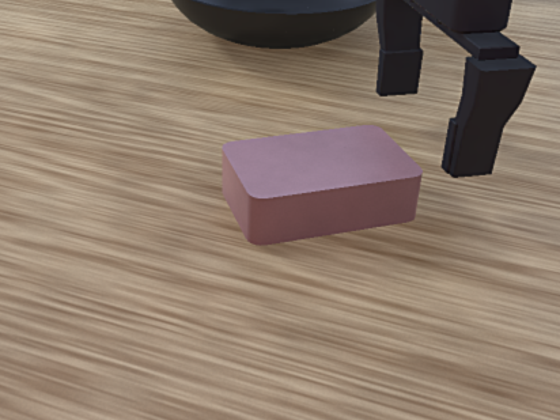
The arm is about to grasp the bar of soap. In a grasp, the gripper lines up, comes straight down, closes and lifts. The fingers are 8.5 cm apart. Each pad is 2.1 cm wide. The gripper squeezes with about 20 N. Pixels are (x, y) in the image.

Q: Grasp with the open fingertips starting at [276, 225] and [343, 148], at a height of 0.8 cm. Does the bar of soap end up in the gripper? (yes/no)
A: no
